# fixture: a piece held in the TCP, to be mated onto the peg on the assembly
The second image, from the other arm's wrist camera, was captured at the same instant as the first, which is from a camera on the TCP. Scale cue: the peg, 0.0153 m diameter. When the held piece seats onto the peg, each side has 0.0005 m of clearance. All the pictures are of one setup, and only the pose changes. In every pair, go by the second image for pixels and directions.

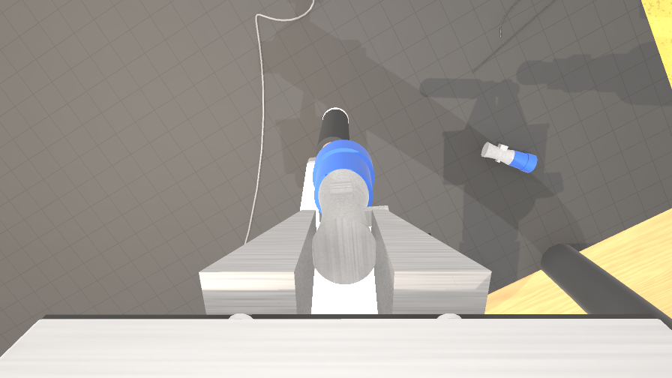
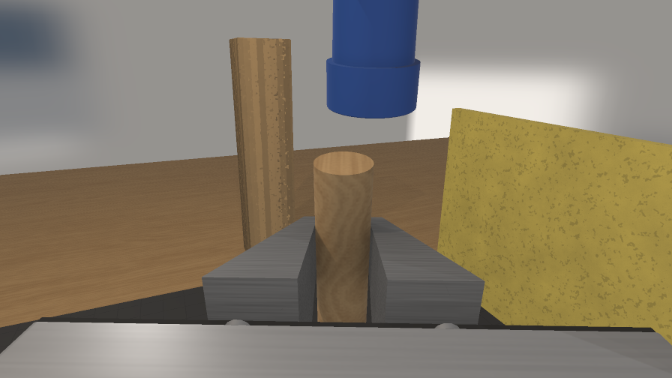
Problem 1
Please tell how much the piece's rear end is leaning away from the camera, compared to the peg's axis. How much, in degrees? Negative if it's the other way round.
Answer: 0

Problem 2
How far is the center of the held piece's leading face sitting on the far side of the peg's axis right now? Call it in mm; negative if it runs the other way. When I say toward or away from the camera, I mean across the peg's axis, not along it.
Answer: +17

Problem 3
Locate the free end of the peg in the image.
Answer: (343, 162)

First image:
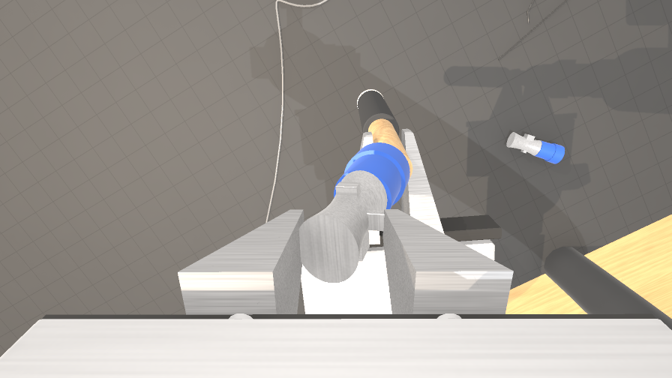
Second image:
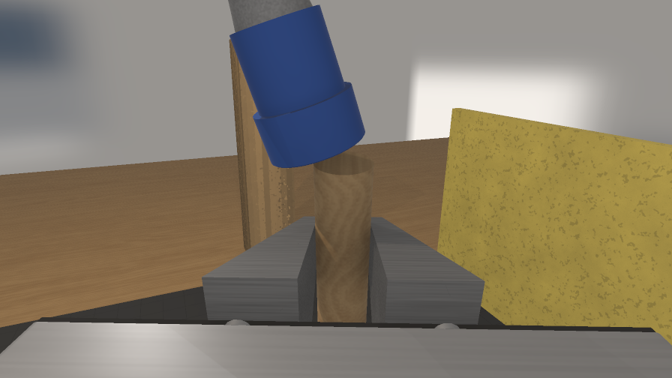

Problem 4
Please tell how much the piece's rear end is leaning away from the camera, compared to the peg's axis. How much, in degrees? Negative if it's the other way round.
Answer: +3

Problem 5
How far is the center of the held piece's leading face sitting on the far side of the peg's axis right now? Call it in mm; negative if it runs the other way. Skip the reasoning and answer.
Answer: +2

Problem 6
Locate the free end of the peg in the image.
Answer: (343, 162)
